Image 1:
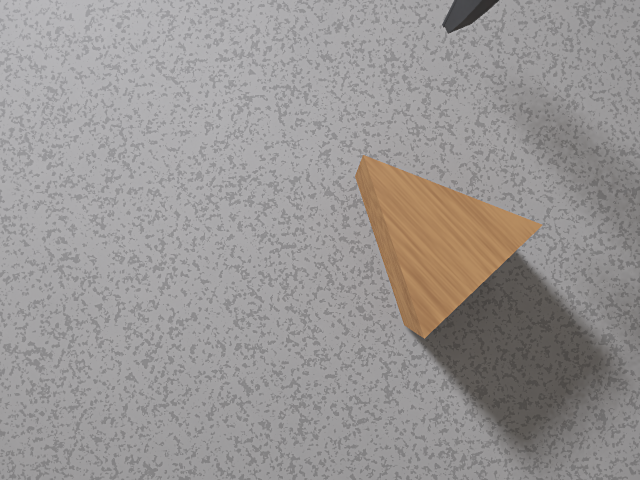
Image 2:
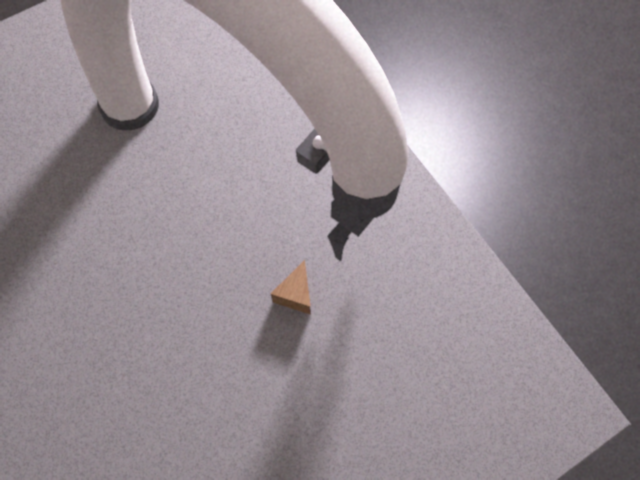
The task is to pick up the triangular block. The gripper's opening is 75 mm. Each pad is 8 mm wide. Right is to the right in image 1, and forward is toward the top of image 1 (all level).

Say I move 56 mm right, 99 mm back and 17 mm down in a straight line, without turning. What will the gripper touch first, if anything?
Nothing
